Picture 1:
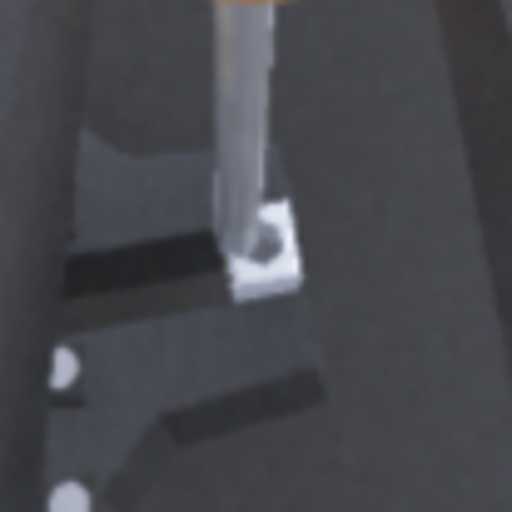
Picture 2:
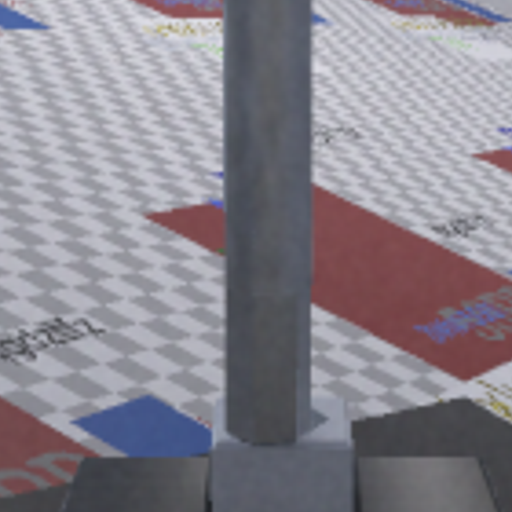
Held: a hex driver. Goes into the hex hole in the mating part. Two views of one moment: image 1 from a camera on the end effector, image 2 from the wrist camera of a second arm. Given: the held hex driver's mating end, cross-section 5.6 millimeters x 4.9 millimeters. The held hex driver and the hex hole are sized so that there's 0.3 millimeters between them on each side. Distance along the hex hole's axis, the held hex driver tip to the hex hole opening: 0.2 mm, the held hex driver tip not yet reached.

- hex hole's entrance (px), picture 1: [261, 242]
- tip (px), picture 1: [236, 237]
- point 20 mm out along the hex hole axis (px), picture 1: [260, 181]
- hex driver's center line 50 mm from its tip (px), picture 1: [242, 66]
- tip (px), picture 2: [268, 433]
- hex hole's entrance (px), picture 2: [281, 418]
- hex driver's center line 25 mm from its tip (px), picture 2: [268, 51]
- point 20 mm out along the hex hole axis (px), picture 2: [281, 123]
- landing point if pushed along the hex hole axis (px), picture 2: [268, 436]
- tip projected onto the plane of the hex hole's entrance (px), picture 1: [236, 238]
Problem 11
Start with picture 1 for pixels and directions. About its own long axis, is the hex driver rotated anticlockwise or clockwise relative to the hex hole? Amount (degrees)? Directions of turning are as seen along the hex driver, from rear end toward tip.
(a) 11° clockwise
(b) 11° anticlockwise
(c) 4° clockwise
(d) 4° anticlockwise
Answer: b
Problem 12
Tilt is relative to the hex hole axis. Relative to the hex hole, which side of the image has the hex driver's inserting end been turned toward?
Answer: Left
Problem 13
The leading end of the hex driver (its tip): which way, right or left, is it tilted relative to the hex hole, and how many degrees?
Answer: Left, 2°
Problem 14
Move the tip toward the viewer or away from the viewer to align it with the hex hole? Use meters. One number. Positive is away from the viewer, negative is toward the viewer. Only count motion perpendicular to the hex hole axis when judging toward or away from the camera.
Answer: -0.0005
